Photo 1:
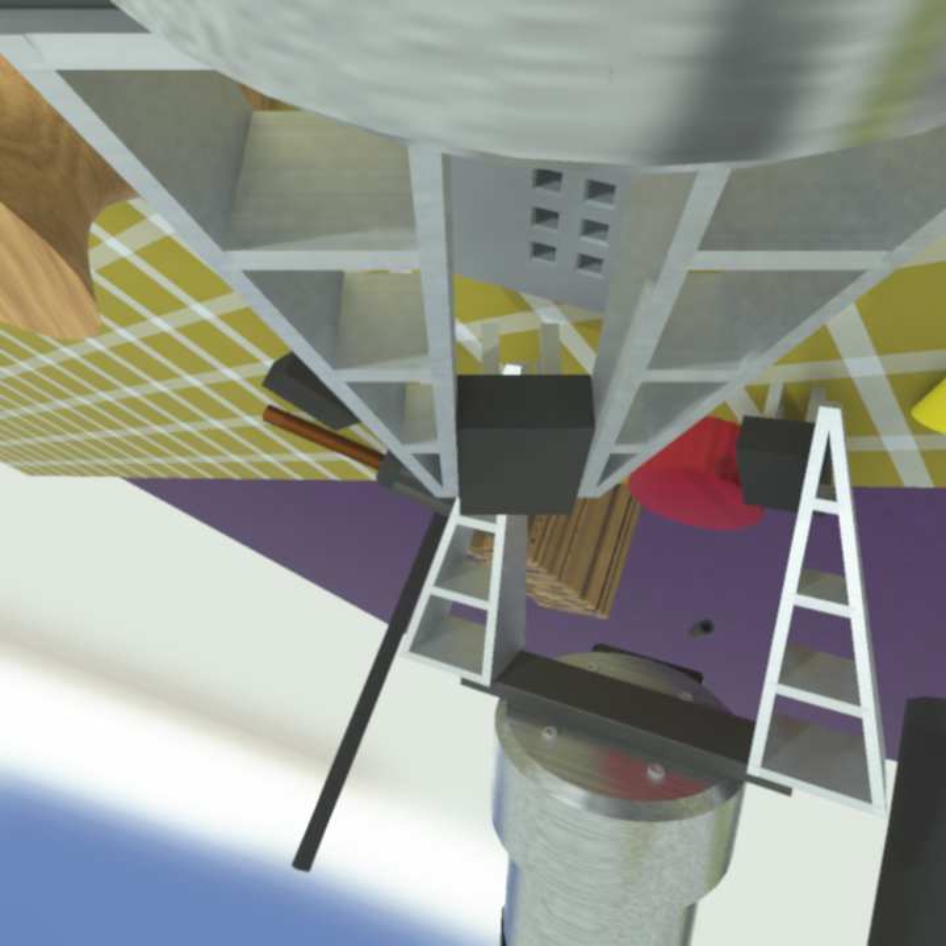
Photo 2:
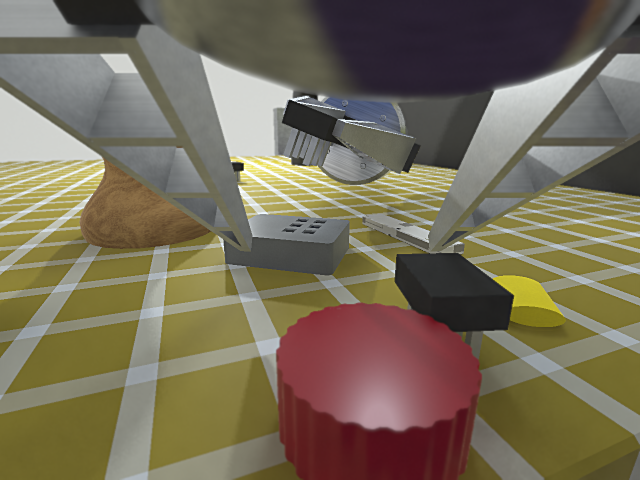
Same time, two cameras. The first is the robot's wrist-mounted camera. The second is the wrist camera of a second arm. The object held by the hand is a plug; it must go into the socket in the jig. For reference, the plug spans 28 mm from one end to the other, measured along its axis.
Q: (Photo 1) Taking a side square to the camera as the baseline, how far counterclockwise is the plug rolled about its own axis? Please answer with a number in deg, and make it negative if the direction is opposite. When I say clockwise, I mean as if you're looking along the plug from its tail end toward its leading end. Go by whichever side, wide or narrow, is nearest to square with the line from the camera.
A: -4.1
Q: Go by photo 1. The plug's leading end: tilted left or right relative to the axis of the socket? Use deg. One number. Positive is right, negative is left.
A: -18.9
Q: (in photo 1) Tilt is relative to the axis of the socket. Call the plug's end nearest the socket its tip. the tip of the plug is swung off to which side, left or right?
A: left
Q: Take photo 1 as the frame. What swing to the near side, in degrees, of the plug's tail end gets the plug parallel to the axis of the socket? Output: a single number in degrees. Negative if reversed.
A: -8.5
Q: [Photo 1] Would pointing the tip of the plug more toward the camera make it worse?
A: No
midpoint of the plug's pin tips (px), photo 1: [516, 364]
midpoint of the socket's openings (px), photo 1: [570, 226]
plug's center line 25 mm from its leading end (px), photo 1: [519, 465]
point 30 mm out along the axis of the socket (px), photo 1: [530, 328]
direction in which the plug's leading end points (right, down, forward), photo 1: [0.00, -0.88, 0.47]
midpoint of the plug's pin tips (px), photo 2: [304, 161]
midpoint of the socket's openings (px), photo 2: [305, 225]
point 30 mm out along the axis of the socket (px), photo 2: [304, 176]
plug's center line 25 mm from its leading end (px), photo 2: [319, 118]
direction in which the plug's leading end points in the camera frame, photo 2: [-0.36, 0.88, 0.30]
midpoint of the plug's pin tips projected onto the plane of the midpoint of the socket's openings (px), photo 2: [304, 226]
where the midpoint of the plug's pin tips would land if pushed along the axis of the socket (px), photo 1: [569, 229]
